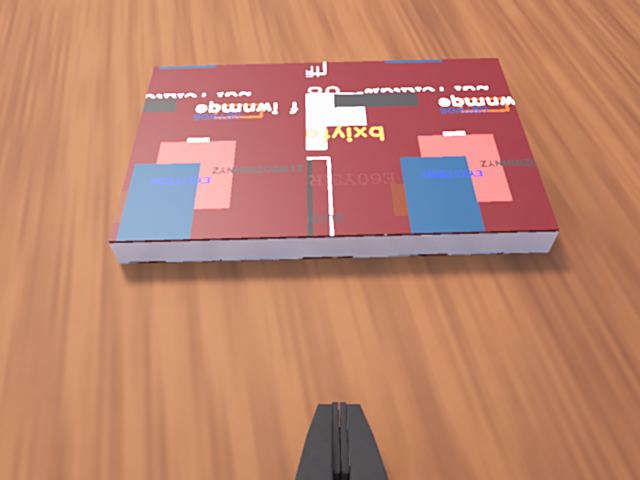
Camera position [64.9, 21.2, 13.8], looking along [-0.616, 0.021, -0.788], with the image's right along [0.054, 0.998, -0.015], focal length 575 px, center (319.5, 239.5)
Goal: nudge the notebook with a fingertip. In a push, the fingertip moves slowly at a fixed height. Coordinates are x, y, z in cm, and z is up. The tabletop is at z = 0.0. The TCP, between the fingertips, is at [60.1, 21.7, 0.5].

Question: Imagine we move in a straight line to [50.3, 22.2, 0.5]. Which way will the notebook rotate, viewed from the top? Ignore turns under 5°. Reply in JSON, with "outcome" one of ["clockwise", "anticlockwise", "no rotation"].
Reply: {"outcome": "no rotation"}

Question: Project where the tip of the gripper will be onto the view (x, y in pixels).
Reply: [329, 140]
